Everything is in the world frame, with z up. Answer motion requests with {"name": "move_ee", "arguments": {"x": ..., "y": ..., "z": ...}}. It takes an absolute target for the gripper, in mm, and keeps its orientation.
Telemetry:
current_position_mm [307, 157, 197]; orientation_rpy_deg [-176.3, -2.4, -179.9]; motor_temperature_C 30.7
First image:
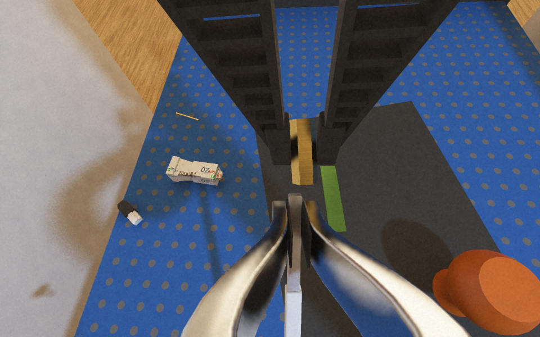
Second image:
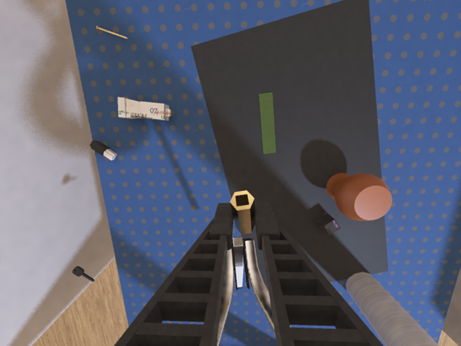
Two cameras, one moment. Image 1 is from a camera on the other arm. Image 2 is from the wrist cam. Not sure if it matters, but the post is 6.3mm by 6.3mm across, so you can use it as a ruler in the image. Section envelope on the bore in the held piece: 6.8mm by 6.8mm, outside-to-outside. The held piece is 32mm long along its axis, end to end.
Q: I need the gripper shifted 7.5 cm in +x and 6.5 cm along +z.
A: {"name": "move_ee", "arguments": {"x": 382, "y": 157, "z": 262}}
